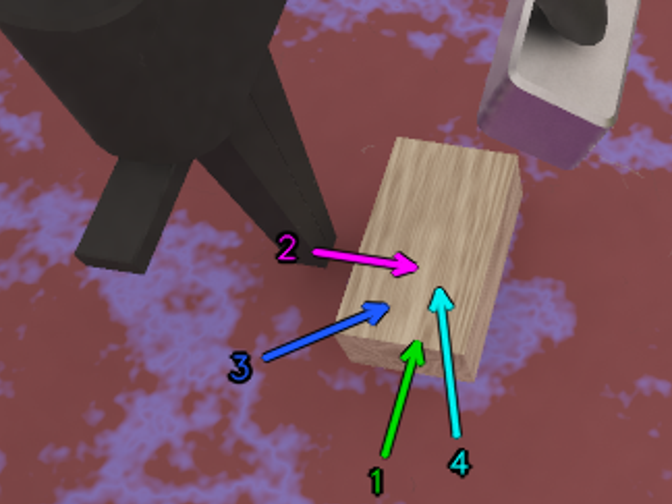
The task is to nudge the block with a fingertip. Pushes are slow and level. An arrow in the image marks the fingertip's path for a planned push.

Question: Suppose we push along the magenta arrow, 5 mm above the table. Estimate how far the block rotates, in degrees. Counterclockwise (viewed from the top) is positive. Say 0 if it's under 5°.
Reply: 0
